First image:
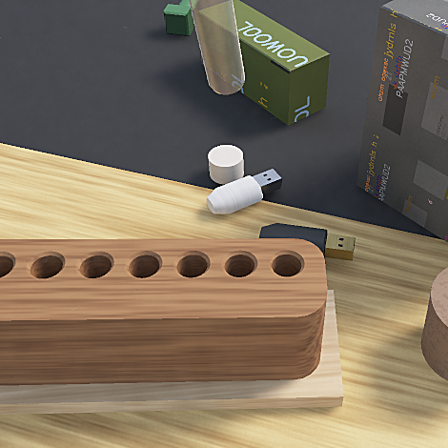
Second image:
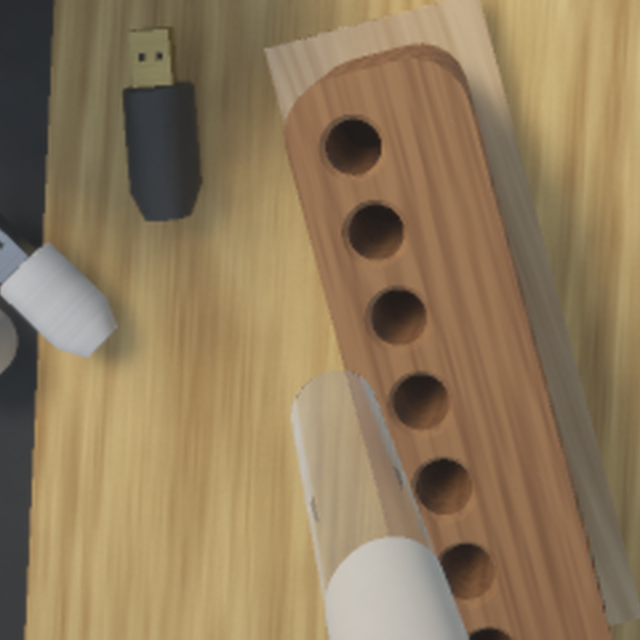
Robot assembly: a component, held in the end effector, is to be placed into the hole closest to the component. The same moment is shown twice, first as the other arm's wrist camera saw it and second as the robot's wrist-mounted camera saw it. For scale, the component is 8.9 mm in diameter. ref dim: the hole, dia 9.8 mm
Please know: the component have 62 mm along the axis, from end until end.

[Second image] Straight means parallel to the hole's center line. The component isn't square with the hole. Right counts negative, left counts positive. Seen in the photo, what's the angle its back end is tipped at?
-14°

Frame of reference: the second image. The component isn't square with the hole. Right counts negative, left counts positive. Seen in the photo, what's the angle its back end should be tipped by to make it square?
14°

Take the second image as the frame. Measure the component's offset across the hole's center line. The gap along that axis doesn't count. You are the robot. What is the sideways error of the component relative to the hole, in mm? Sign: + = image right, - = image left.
+1.2 mm

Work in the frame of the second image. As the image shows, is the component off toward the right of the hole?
Yes
